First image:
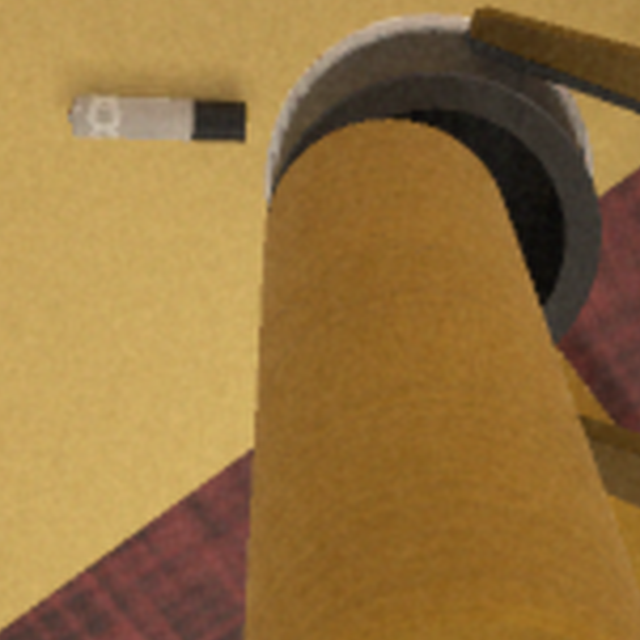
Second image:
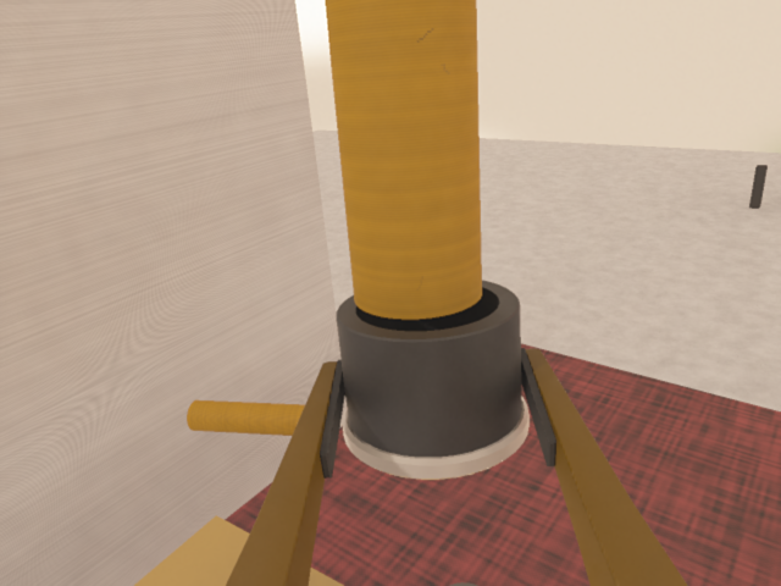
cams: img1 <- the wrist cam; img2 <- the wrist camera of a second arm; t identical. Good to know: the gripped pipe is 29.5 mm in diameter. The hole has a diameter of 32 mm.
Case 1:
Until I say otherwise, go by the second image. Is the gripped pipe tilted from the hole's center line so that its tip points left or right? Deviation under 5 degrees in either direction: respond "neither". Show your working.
Tip at (417, 293)
50 mm back along its center line: (404, 62)
If it were straight, that would be at (400, 62)
The difference has a component of 3.4 px right
At about 4.92 px/mm, that's 3.4 / 4.92 = 0.7 mm
Its tail end leans asin(0.7 / 50) = 1° that way, so its tip points left
So: neither
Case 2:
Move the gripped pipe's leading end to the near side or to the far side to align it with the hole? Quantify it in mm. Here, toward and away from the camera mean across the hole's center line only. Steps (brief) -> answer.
The second image: tip at (417, 293), hole at (426, 303)
The first image: tip at (386, 241), hole at (433, 240)
Let g be the gap along the axis, d the offset away from the second image's camera, and s the offset to the right in the second image
s ≈ -1.9 mm
In the second image it looks 2.5 mm out along the axis: 0.94 g + 0.34 d = 2.5
In the first image it looks -5.6 mm across the axis (right is positive): -0.9 d + 0.43 s = -5.6
Solving: g = 0.7 mm, d = 5.3 mm
So: near side, 5.3 mm
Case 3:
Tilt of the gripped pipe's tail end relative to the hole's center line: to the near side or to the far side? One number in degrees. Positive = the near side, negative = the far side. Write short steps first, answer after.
If it were straight, the gripped pipe would be seen about 71° from end-on
It's seen about 69° from end-on
Its tail end leans 71 - 69 = 2° to the near side, so its tip points to the far side
So: +2
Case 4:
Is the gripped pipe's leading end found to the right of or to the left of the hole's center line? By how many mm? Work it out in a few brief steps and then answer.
Tip at (417, 293), hole at (426, 303)
Gap along the axis ≈ 0.7 mm
Pushed straight in, it lands at (418, 296)
Its miss has a component of 8.2 px left
Scale that way ≈ 4.41 px/mm
Offset = 8.2 / 4.41 = 1.9 mm
So: left, 1.9 mm
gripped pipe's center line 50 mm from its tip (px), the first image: (406, 382)
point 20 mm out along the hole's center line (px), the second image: (420, 215)
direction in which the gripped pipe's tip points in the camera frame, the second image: [0.07, 0.93, 0.35]
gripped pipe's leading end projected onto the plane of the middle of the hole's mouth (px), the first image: (386, 239)
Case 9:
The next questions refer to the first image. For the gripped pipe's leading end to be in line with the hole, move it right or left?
right
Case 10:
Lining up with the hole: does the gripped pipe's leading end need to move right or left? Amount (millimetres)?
right, 5.7 mm
